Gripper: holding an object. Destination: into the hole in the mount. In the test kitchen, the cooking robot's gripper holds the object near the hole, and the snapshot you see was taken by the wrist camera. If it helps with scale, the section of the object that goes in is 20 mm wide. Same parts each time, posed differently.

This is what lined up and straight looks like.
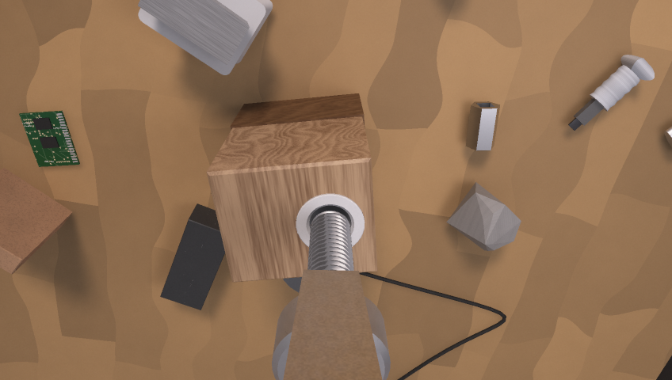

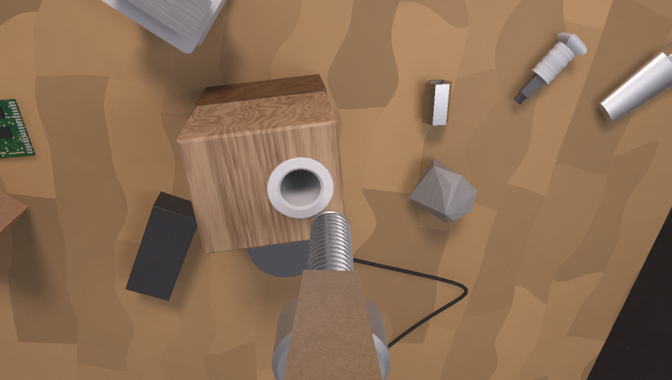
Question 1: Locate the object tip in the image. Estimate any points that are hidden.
(330, 227)
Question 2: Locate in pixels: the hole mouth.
(300, 189)
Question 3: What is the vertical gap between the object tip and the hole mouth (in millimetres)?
17.1 mm

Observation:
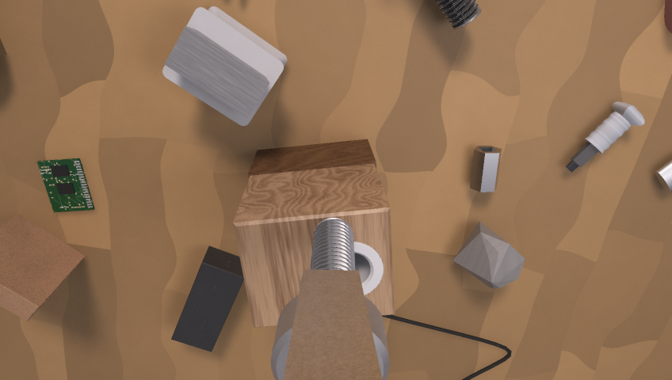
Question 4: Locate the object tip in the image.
(333, 234)
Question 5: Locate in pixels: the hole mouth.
(350, 271)
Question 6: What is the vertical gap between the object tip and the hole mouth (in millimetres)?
0.6 mm

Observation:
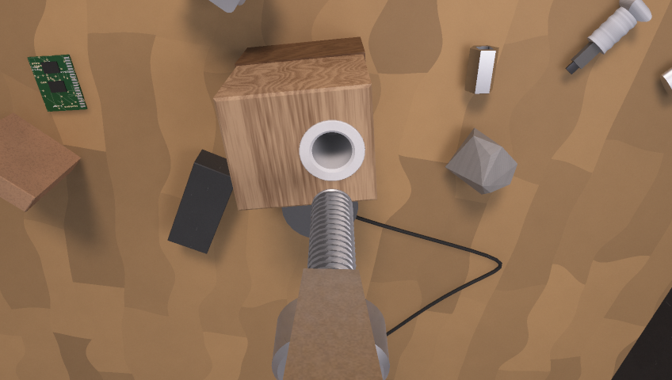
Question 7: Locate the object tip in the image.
(332, 204)
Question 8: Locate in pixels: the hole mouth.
(332, 152)
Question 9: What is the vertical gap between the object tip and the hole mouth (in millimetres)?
28.1 mm

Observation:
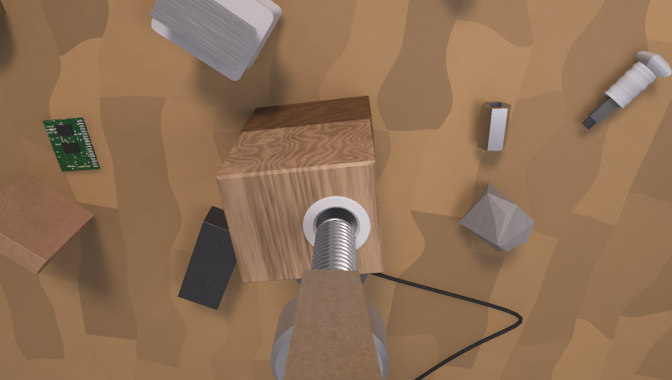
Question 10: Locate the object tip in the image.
(335, 235)
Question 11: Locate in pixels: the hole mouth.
(336, 227)
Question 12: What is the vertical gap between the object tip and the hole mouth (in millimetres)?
4.5 mm

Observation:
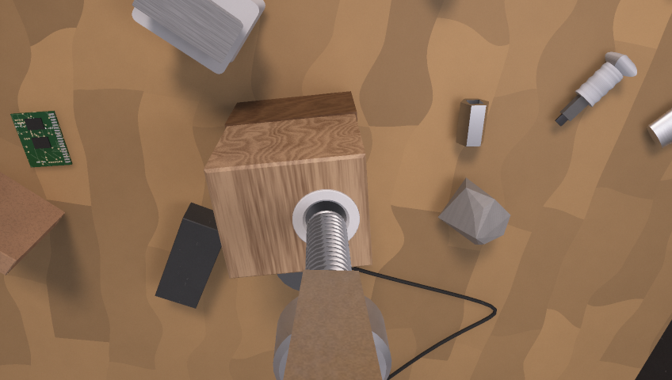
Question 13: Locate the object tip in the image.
(326, 227)
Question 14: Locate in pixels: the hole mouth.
(326, 220)
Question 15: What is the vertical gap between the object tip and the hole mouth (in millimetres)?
6.4 mm

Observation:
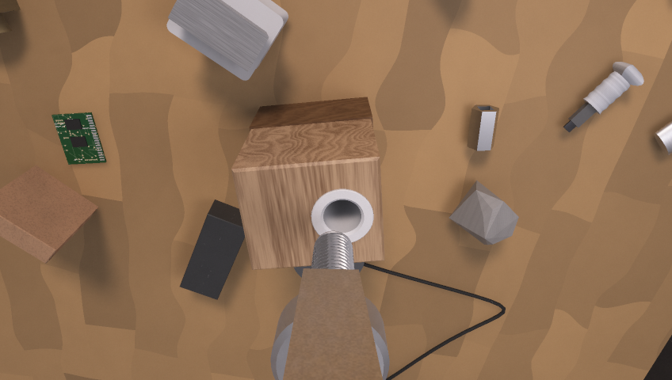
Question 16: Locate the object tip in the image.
(333, 248)
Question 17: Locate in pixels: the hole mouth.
(342, 217)
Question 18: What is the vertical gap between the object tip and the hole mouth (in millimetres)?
23.9 mm

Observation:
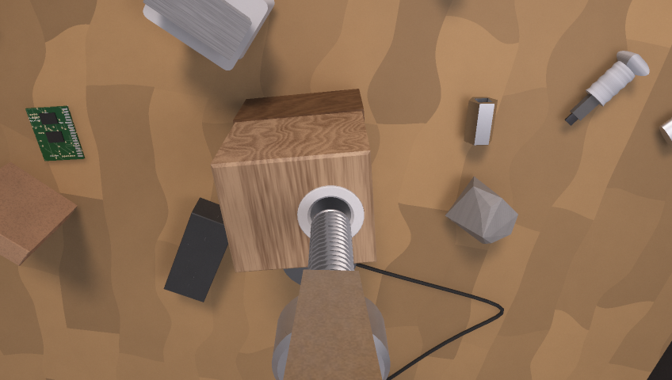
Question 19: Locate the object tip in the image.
(330, 225)
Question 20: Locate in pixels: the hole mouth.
(330, 216)
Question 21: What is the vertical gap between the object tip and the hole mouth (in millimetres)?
8.9 mm
